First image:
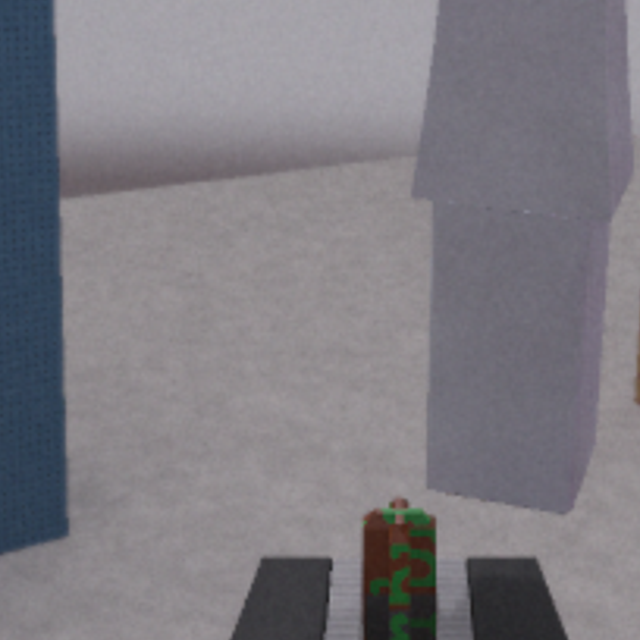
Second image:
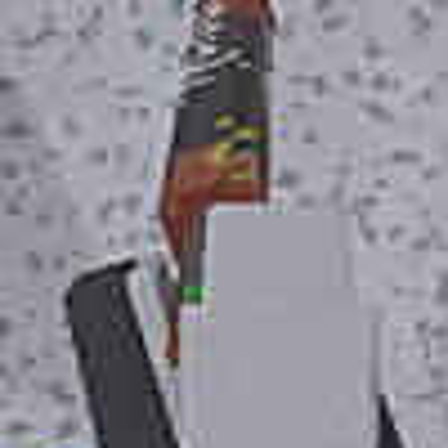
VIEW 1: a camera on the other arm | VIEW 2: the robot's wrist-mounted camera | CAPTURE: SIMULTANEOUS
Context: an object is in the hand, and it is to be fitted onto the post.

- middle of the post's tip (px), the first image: (399, 510)
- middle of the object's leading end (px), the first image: (512, 466)
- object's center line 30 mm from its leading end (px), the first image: (530, 75)
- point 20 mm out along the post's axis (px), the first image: (399, 248)
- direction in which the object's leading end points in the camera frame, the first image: [-0.01, 0.94, 0.33]
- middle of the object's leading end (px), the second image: (276, 267)
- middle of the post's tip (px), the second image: (198, 357)
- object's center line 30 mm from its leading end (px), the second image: (281, 421)
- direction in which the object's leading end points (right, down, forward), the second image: [-0.02, -0.21, 0.98]
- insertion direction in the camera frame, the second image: [-0.01, -0.22, 0.98]
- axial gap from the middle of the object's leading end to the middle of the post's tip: 0 mm
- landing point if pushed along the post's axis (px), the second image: (276, 266)
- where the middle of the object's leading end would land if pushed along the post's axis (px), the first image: (512, 469)
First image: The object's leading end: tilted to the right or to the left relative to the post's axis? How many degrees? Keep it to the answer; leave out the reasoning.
left, 0.8 degrees
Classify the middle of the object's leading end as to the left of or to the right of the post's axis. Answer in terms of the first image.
right
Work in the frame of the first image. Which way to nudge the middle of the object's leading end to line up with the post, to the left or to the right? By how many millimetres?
left, 8 mm
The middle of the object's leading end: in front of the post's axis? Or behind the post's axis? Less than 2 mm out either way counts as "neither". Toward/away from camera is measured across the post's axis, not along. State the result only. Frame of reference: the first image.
behind
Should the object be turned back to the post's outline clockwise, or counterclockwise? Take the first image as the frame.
counterclockwise
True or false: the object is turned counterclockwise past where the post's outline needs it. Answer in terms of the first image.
False
